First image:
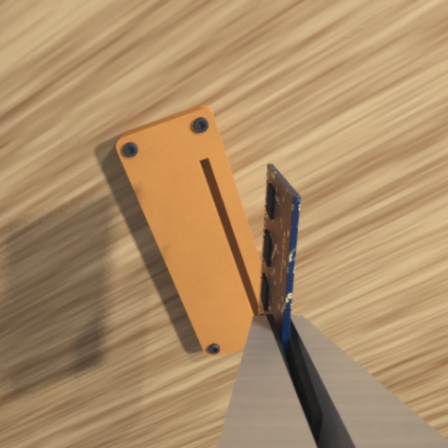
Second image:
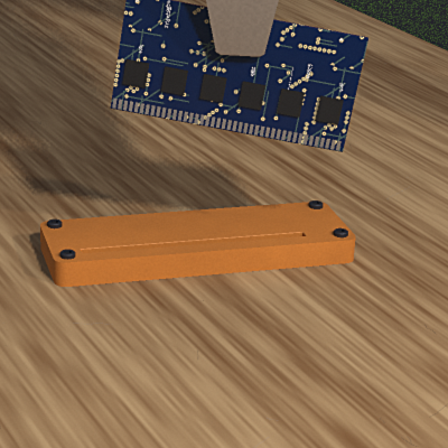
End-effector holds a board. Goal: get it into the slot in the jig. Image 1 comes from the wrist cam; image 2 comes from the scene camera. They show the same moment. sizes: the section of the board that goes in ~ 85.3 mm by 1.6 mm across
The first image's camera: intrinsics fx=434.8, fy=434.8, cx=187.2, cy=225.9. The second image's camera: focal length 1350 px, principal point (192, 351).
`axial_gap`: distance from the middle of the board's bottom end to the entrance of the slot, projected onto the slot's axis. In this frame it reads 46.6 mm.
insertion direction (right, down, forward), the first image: [0.00, -0.43, 0.90]
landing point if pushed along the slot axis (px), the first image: (245, 229)
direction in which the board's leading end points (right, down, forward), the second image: [-0.17, 0.88, 0.44]

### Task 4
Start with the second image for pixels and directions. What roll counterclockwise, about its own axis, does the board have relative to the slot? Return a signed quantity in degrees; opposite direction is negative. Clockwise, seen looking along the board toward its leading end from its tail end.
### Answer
-19
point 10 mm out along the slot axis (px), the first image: (237, 261)
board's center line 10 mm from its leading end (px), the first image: (265, 304)
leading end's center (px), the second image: (226, 129)
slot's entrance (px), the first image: (234, 250)

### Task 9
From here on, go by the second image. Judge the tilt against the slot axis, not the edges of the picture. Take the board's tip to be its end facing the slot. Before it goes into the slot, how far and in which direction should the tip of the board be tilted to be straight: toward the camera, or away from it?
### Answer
2° away from the camera

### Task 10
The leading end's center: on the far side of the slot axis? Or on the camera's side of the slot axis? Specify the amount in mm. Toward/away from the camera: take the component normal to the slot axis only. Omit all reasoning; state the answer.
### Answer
4.7 mm to the camera's side

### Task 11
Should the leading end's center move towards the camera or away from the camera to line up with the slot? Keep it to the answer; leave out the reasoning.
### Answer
away
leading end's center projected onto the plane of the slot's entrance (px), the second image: (221, 248)
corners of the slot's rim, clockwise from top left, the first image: (198, 161), (207, 158), (264, 324), (257, 326)
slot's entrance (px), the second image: (195, 242)

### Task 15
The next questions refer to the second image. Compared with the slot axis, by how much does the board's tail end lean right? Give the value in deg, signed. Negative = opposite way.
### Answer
8
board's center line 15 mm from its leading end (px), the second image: (234, 89)
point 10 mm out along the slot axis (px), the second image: (196, 217)
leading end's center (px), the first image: (262, 290)
